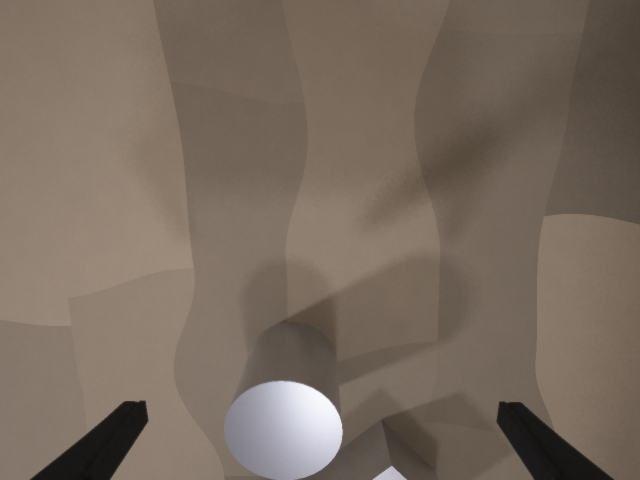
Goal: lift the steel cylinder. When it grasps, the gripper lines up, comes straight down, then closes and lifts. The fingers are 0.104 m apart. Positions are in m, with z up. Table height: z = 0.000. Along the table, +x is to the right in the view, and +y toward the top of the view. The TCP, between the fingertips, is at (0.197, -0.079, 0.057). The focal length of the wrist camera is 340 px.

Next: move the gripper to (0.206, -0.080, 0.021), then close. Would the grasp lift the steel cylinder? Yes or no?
No

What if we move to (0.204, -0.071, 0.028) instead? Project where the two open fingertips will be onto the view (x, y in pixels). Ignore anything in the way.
(202, 336) and (482, 337)

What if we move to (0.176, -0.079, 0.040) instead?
(112, 374) and (411, 374)
